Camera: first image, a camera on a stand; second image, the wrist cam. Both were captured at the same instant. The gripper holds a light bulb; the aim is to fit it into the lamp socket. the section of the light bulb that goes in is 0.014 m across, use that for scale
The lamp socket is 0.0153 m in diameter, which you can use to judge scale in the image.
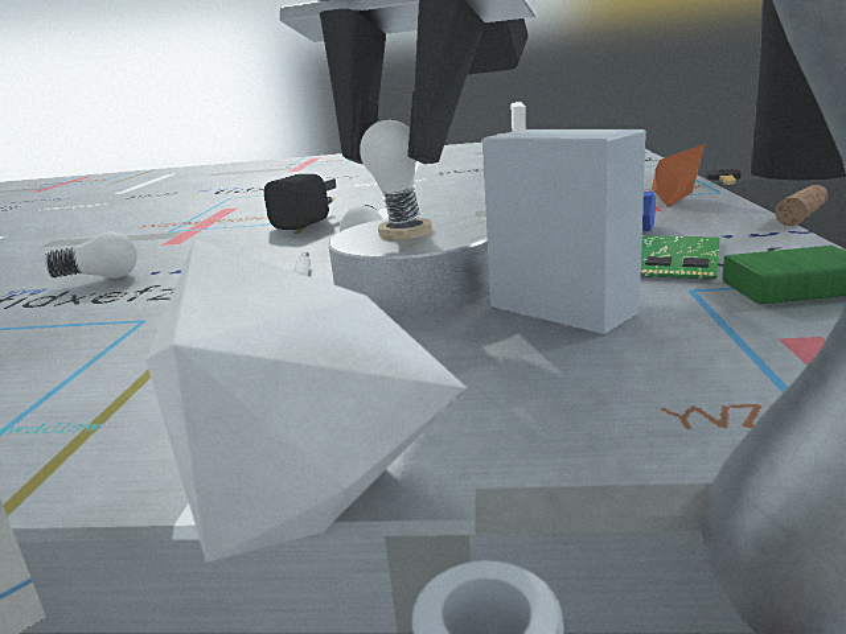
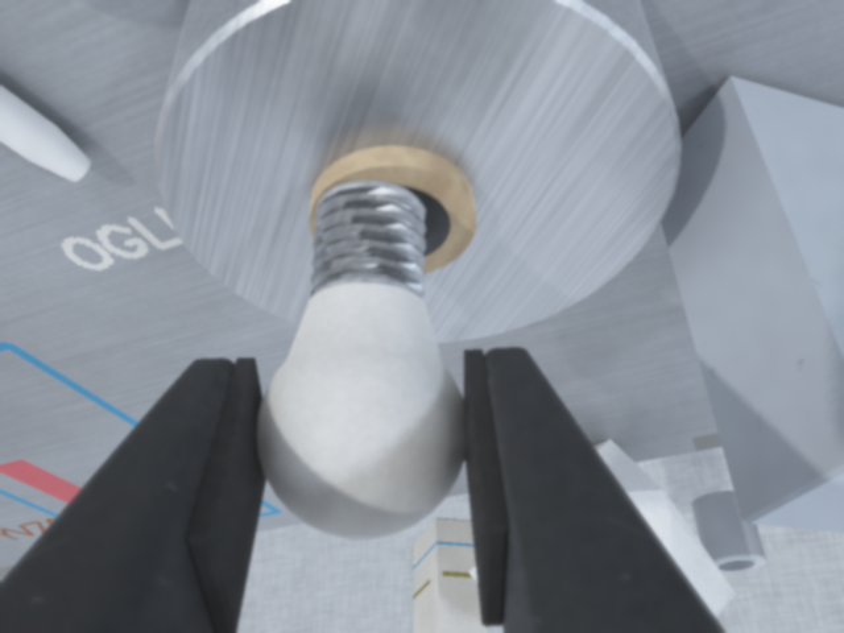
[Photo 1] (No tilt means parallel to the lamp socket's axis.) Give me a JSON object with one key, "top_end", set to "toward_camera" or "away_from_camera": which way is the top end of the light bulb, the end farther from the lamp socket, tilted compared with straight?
{"top_end": "toward_camera"}
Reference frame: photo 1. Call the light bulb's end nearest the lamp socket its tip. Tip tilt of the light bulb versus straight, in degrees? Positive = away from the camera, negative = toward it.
+8.6°
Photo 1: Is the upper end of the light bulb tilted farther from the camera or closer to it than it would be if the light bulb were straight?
closer
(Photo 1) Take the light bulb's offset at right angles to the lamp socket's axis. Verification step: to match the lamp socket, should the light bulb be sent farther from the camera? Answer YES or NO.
NO
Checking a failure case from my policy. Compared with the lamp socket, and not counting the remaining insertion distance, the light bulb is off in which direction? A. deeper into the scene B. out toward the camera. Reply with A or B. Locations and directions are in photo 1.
A
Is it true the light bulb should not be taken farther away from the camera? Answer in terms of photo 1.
Yes
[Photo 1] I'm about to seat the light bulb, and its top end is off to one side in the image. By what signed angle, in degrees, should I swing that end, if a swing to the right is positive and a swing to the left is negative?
6.5°
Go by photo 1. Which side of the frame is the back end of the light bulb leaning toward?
Left
